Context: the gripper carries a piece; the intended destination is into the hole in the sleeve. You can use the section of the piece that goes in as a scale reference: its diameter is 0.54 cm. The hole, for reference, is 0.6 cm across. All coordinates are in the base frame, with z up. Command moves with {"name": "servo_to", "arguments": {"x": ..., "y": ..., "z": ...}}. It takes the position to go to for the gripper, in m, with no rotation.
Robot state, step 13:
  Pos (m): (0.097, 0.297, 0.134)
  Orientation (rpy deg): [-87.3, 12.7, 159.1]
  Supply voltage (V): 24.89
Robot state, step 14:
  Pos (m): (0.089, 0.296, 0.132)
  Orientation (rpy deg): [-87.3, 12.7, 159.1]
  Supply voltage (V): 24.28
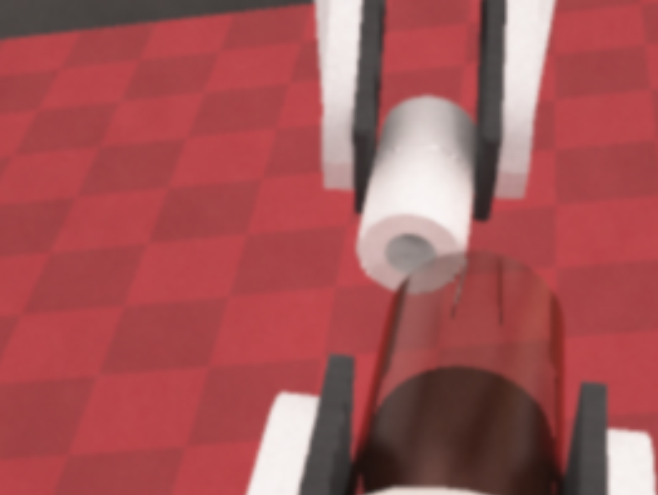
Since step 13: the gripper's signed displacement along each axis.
(-0.008, -0.001, -0.002)
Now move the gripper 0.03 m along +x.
{"name": "servo_to", "arguments": {"x": 0.119, "y": 0.296, "z": 0.132}}
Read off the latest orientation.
[-87.3, 12.7, 159.1]
